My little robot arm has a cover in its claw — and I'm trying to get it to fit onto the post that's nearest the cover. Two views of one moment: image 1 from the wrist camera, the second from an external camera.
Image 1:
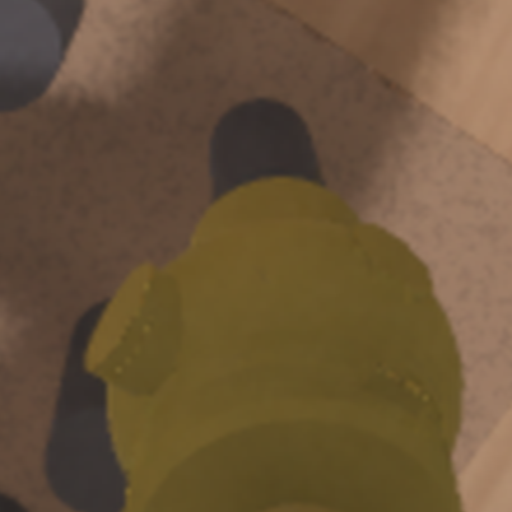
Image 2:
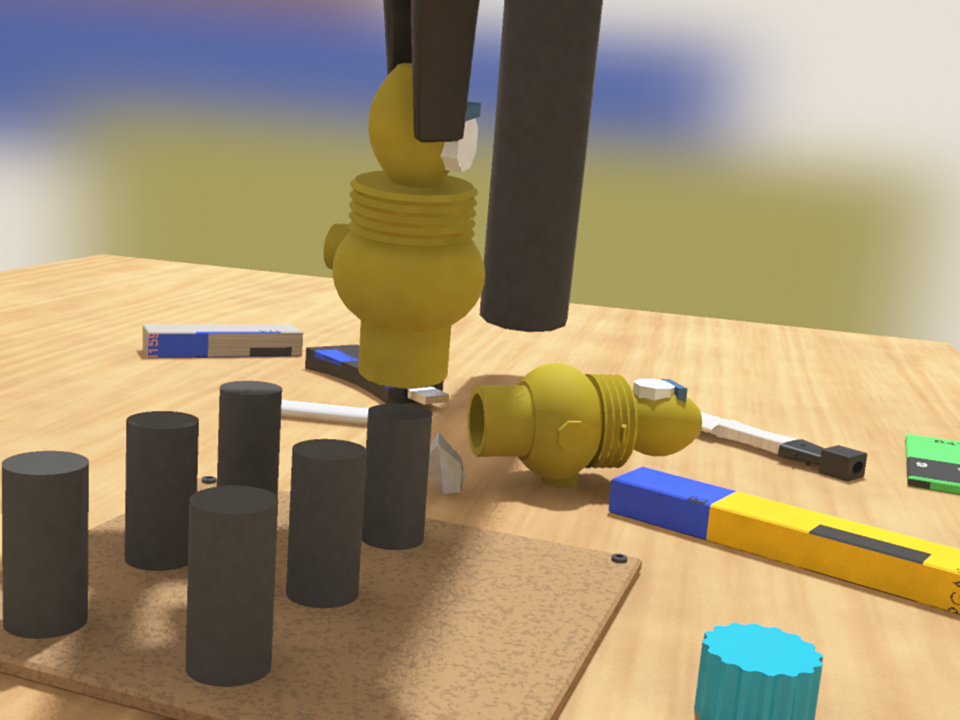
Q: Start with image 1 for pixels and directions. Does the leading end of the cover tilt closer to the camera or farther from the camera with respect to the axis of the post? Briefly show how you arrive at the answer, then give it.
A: If it were straight, the cover would be seen about 23° from end-on
It's seen about 31° from end-on
Its tail end leans 31 - 23 = 8° farther from the camera, so its leading end points closer to the camera
Answer: Closer

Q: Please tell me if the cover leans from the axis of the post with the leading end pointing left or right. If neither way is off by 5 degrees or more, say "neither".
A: neither
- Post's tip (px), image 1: [273, 226]
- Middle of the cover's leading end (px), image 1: [279, 257]
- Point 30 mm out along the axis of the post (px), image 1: [289, 319]
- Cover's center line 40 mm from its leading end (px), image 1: [290, 462]
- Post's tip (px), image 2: [400, 411]
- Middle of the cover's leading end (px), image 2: [403, 371]
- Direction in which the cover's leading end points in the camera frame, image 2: [-0.08, 0.93, 0.35]
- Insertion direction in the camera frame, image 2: [-0.07, 0.98, 0.20]
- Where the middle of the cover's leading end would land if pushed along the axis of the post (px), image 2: [400, 411]
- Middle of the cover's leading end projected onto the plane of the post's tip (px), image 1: [274, 226]
